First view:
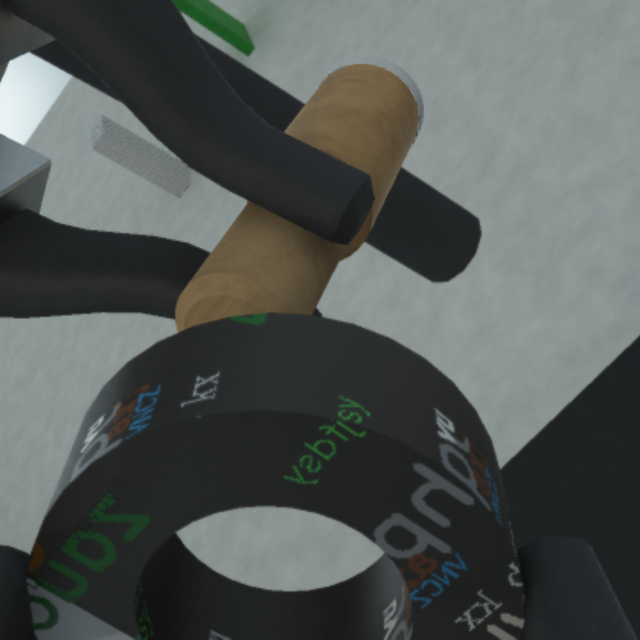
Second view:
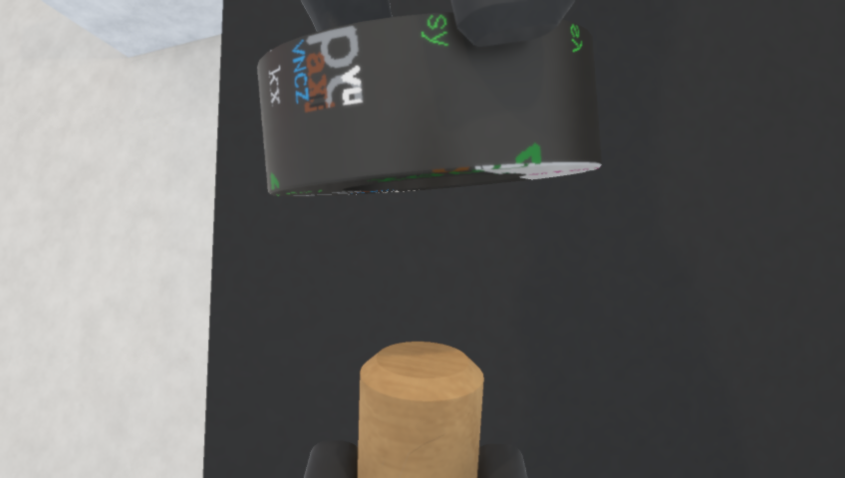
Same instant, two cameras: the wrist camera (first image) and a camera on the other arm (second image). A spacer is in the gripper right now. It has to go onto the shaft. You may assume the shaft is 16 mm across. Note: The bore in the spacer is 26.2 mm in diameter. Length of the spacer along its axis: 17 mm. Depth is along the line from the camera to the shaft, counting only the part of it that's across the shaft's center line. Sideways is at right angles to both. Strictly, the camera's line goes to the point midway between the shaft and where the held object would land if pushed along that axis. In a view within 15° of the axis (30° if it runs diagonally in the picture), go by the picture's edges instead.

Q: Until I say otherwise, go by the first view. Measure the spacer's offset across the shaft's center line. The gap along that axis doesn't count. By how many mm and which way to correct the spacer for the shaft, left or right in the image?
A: 14.4 mm left

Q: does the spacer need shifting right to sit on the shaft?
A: no

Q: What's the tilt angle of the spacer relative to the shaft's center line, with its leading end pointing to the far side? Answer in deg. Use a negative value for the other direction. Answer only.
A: 8
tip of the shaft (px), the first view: (229, 336)
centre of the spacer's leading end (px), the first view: (284, 499)
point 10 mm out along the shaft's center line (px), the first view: (201, 381)
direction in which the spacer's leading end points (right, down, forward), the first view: [0.05, -0.45, 0.89]
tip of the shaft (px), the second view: (422, 358)
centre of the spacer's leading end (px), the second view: (434, 182)
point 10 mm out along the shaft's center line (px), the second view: (426, 284)
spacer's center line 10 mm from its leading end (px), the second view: (428, 112)
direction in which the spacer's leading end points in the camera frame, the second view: [0.08, 1.00, 0.03]
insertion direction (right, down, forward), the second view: [-0.04, 0.97, 0.22]
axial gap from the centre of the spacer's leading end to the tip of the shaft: 20.9 mm
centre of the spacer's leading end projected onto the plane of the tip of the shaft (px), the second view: (427, 321)
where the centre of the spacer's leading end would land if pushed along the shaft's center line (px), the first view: (331, 389)
